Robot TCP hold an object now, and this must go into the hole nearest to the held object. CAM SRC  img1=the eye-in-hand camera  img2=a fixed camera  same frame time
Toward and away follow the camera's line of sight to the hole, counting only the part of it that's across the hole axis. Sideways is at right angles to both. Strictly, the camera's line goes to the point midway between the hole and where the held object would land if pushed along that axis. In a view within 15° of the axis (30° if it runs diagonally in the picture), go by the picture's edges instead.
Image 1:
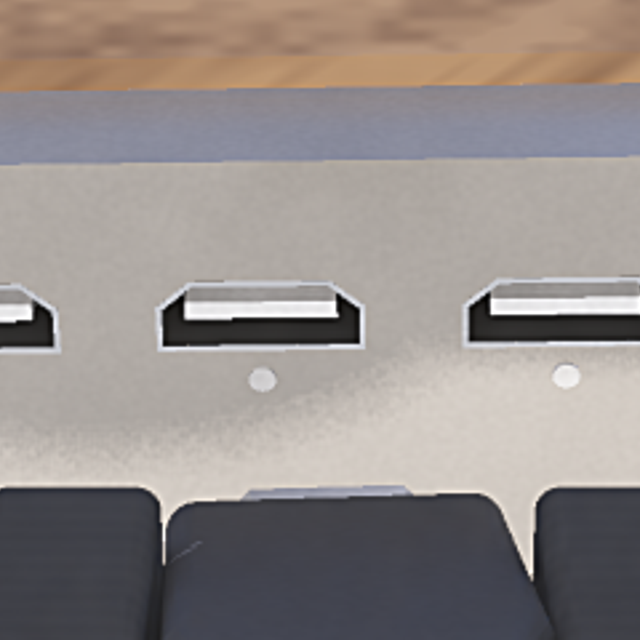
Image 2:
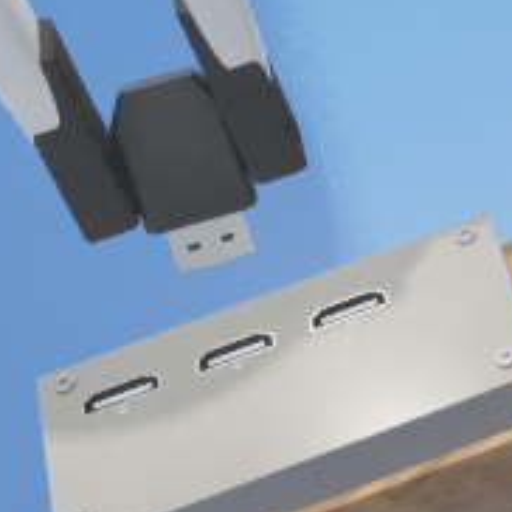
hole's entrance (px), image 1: [260, 315]
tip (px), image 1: [326, 520]
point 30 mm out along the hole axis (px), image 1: [240, 583]
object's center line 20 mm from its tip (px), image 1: [347, 630]
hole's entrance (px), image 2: [235, 350]
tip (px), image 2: [218, 259]
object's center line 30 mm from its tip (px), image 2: [166, 109]
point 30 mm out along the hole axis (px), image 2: [175, 238]
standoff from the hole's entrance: 23 mm
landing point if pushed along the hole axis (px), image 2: [262, 343]
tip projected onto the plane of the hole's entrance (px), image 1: [331, 325]
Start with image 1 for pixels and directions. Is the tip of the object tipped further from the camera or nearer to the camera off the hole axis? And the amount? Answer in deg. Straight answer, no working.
further, 20.4°
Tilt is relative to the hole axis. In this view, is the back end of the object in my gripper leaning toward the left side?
No
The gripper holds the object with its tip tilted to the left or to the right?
The tip is tilted to the left.
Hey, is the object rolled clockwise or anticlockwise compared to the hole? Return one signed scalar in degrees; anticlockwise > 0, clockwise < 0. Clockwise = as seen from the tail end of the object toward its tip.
-1.0
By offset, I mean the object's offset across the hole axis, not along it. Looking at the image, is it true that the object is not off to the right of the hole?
No
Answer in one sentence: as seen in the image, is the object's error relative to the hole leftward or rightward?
Its error is rightward.
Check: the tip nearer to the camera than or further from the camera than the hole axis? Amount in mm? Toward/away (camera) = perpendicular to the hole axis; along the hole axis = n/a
further, 1 mm
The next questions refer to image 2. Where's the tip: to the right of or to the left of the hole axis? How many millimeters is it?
right, 5 mm
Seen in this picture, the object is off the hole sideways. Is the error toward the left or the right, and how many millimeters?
Toward the right, 5 mm
